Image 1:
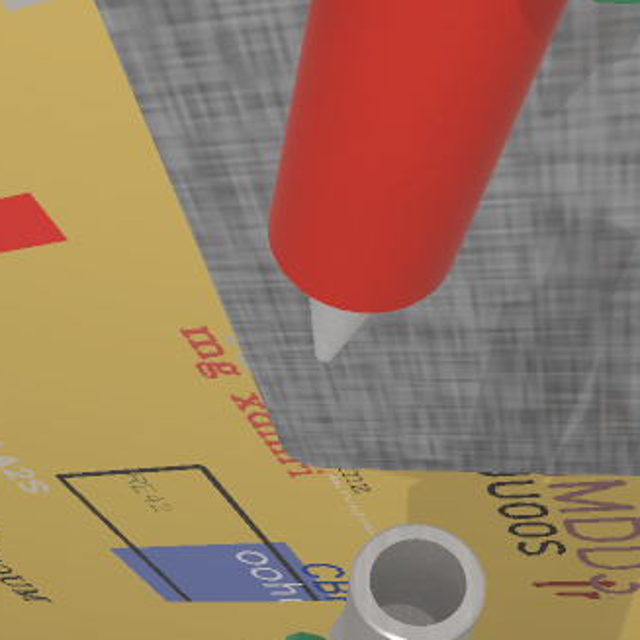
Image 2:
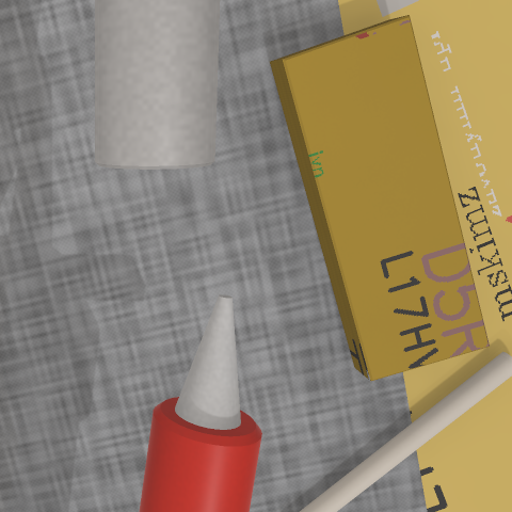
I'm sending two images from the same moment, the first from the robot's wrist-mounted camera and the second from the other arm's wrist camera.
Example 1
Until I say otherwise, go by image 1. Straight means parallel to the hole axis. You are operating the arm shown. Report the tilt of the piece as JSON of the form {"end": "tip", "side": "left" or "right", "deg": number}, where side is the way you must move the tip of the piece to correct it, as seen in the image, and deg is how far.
{"end": "tip", "side": "right", "deg": 6.9}

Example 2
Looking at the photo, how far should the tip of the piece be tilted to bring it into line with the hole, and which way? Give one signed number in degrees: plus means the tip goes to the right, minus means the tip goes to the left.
6.9°

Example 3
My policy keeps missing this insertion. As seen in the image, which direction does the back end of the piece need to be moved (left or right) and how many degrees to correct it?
Left, 6.9 degrees

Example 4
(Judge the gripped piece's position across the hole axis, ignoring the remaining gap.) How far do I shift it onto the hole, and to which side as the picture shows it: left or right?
13.1 mm to the right

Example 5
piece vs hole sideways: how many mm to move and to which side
13.1 mm, right

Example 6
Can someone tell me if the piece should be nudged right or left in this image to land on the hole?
It should be nudged right.

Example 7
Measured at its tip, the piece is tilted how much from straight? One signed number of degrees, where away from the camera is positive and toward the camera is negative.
+1.5°

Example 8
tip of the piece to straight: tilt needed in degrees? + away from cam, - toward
-1.5°

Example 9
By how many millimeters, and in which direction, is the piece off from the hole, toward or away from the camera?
13.3 mm away from the camera

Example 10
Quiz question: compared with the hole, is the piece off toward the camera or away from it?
Away from it
